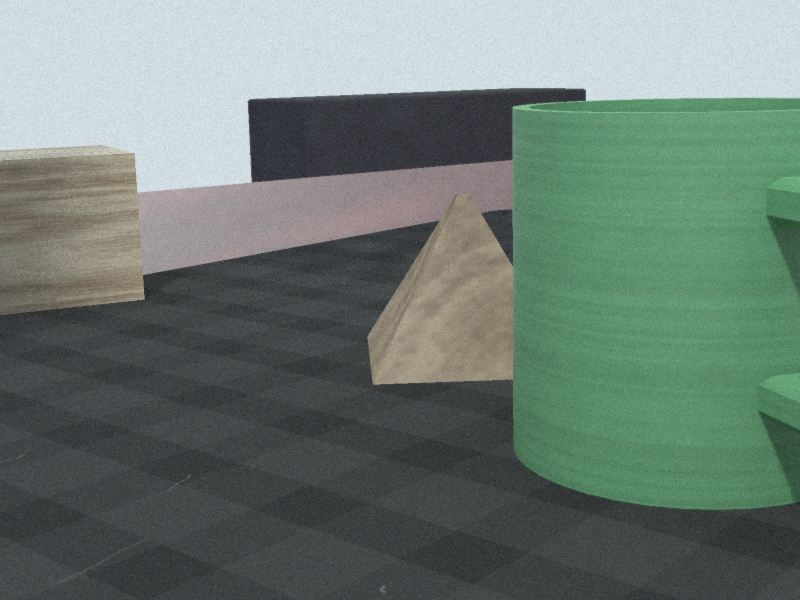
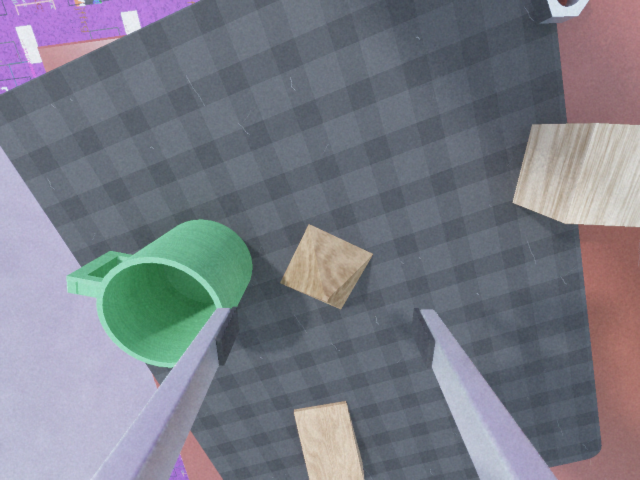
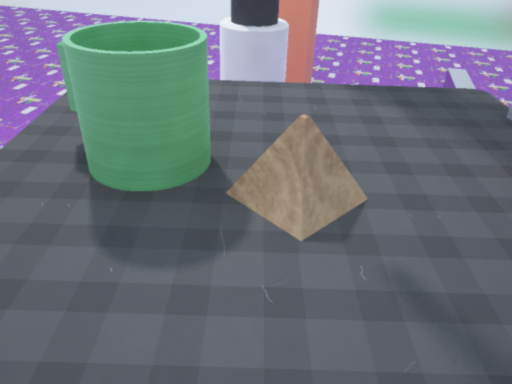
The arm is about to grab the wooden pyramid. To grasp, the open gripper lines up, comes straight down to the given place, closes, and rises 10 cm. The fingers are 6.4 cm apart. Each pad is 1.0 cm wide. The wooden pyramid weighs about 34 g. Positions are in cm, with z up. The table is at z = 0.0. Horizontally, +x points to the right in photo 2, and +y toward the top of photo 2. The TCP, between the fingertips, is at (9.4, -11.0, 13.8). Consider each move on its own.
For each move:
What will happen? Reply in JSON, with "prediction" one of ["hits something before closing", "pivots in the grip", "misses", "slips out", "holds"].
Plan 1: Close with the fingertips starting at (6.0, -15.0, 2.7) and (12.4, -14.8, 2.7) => {"prediction": "slips out"}
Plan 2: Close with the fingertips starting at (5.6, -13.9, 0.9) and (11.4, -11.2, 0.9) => {"prediction": "slips out"}
